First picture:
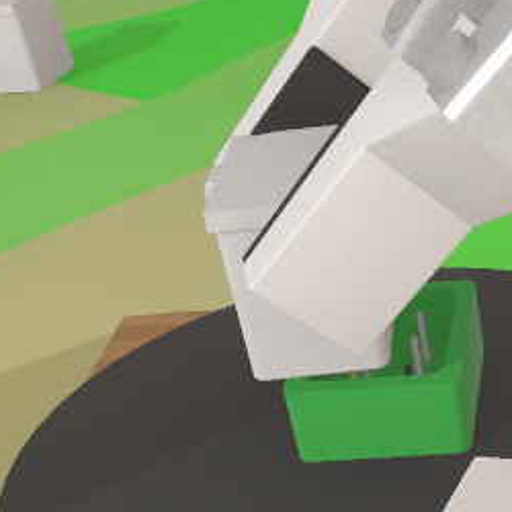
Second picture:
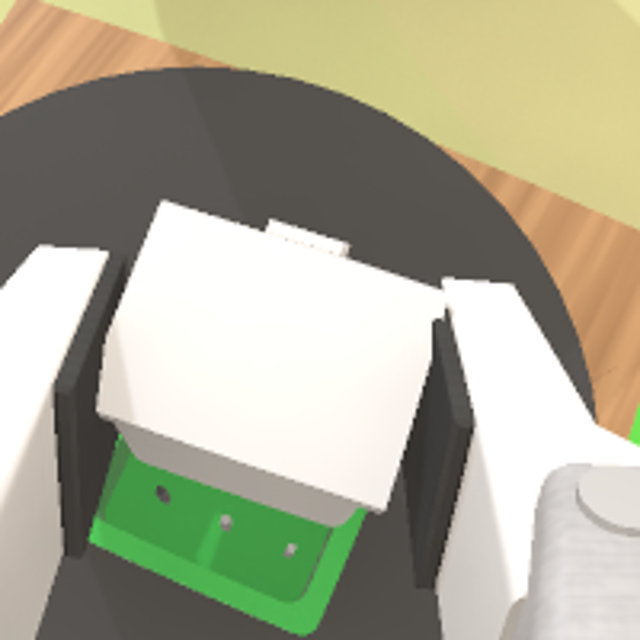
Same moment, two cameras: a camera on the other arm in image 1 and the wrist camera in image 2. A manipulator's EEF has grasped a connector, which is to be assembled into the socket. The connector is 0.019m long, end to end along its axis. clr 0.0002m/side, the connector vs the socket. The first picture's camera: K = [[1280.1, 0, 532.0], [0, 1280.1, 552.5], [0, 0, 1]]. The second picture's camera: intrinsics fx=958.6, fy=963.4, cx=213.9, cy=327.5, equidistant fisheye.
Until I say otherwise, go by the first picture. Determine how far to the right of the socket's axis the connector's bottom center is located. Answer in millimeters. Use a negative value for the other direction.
-6.0
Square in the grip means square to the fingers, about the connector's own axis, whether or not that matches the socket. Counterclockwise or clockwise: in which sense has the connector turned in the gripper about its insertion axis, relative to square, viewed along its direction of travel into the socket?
Clockwise
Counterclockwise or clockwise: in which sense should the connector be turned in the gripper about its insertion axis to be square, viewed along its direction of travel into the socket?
Counterclockwise
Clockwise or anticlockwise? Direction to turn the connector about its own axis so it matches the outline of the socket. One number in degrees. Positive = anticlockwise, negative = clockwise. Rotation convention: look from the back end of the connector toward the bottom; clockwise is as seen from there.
-4.5
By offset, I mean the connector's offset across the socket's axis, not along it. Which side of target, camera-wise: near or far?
Far.
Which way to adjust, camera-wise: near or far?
Near.
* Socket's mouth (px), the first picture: (384, 332)
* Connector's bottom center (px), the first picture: (328, 333)
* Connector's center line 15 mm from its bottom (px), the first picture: (300, 204)
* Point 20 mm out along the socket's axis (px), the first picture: (350, 156)
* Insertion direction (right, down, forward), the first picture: [0.10, 0.78, 0.62]
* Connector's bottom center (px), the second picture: (263, 413)
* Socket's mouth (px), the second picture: (227, 479)
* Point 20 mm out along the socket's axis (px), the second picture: (222, 431)
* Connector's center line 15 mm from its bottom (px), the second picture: (267, 365)
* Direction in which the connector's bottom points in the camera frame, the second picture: [0.03, 0.30, 0.95]
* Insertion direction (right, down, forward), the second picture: [0.03, 0.30, 0.95]
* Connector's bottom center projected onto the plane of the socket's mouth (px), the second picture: (263, 413)
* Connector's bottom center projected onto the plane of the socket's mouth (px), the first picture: (329, 334)
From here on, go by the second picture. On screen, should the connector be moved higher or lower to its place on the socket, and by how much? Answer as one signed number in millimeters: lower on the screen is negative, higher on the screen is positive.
-5.5 mm
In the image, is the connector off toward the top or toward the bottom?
Top
